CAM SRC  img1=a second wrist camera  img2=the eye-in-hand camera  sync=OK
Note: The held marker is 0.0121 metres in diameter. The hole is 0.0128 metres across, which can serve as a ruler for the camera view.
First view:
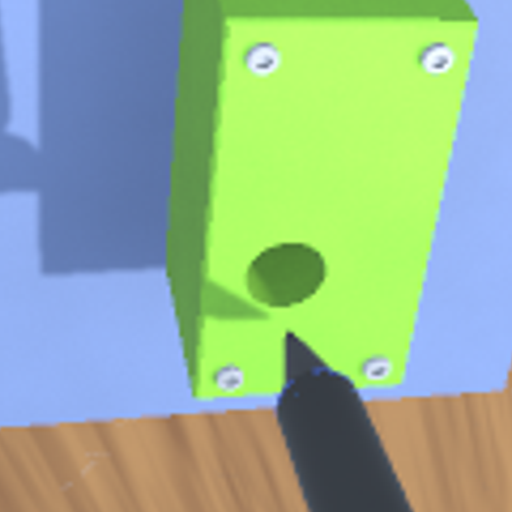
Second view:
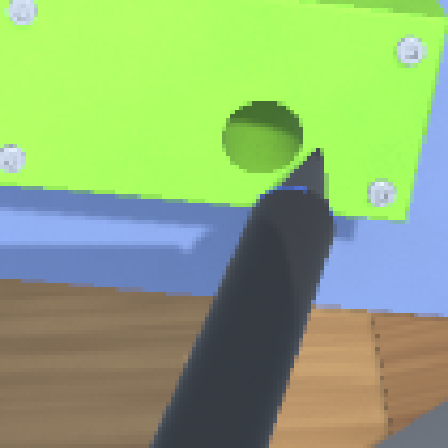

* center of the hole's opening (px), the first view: (285, 275)
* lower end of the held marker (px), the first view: (288, 333)
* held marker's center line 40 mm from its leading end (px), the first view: (341, 465)
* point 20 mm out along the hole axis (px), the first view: (312, 362)
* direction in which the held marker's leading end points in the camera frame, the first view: [-0.26, -0.49, 0.83]
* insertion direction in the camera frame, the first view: [-0.27, -0.71, 0.66]
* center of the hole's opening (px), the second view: (262, 137)
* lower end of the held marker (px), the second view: (319, 150)
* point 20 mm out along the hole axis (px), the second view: (275, 195)
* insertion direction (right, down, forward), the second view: [0.01, -0.50, 0.87]
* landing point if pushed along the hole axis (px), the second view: (315, 139)
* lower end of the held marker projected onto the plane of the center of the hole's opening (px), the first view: (283, 316)

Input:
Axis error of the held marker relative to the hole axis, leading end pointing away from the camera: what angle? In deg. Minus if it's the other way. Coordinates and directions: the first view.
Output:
16

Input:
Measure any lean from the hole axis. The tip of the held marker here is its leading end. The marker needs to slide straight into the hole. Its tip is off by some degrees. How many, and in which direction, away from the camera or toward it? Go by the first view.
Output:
16 degrees, away from the camera.

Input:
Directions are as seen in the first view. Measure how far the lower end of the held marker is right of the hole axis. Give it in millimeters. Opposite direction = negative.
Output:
-2.1

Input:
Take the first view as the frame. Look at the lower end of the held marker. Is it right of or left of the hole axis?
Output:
left

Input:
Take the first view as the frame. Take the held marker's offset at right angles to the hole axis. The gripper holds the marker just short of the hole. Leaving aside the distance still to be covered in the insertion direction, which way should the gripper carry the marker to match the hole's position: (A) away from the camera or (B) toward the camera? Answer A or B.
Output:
B

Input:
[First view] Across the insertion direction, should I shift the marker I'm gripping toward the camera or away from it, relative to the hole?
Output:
I should shift it toward the camera.
